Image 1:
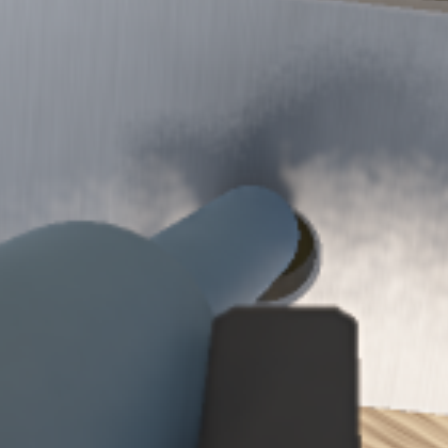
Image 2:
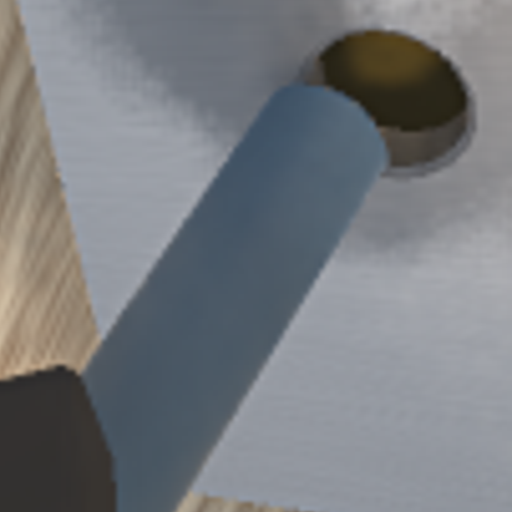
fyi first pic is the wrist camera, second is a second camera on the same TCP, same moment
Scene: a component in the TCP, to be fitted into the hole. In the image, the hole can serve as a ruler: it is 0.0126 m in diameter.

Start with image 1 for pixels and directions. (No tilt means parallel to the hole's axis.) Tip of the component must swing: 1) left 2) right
1
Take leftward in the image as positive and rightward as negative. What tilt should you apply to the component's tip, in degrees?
12°
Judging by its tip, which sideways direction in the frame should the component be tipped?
Left
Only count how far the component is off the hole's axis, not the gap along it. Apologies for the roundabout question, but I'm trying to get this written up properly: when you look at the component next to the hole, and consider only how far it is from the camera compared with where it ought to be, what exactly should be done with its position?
Move it farther from the camera
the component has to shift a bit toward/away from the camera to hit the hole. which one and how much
away, 3.7 mm
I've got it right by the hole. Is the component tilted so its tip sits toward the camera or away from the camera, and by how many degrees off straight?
Tip away from the camera, 15°
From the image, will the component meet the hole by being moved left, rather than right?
No
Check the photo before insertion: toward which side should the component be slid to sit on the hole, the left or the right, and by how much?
The right, 0.8 mm
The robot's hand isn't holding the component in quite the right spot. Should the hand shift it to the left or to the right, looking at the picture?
It should shift it to the right.
